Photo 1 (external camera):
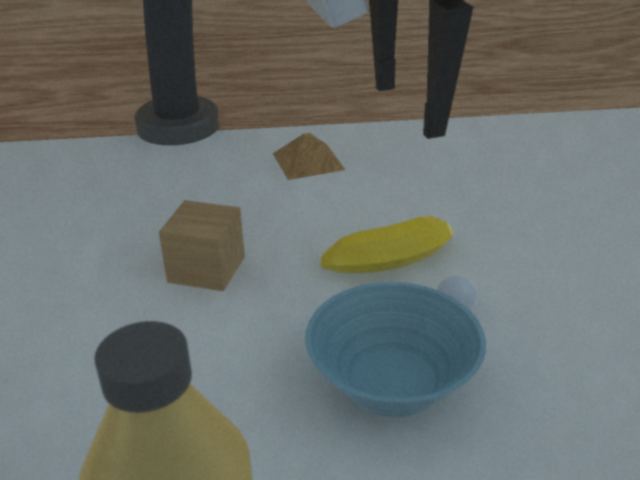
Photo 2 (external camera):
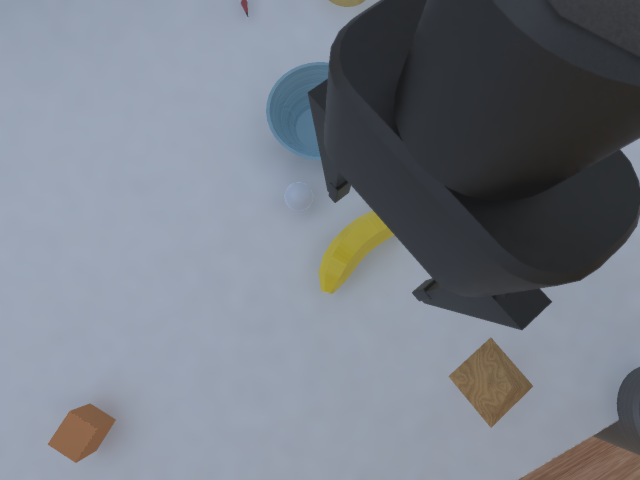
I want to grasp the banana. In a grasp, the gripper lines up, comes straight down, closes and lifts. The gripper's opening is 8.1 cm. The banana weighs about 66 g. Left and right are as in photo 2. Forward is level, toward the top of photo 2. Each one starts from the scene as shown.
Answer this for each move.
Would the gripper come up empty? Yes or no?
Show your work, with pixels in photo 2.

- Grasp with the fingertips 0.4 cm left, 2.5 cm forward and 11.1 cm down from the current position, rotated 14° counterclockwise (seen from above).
Open fingertips: (322, 219) and (386, 265)
Their height above the table: 1.0 cm
Way in: clear.
The fingers overlap it by 2.0 cm from their tips.
Width at the pads: 3.6 cm
Once gripped, the pads press on it about 10° from head-on.
Weight: about 66 g
Center of mass: (358, 243), 0.4 cm horizontally from the middle of where it's gripped
The pads can hold that.
Answer: No

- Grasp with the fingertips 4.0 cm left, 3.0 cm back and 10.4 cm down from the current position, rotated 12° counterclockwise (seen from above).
Open fingertips: (286, 268) and (351, 322)
Their height above the table: 1.7 cm
Way in: clear.
Between the pads: nothing. They close 0.9 cm to the side of it.
Answer: Yes

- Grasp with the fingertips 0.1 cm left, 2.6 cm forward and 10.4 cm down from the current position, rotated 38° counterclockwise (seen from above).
Open fingertips: (318, 230) and (396, 248)
Their height above the table: 1.7 cm
Way in: clear.
The fingers overlap it by 1.3 cm from their tips.
They meet a corner or a slope.
That's too steep for friction to hold.
Answer: Yes

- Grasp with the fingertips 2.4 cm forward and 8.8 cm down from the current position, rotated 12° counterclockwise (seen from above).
Open fingertips: (328, 211) and (394, 263)
Their height above the table: 3.3 cm
Way in: clear.
Between the pads: nothing. They close 0.2 cm short of it.
Answer: Yes
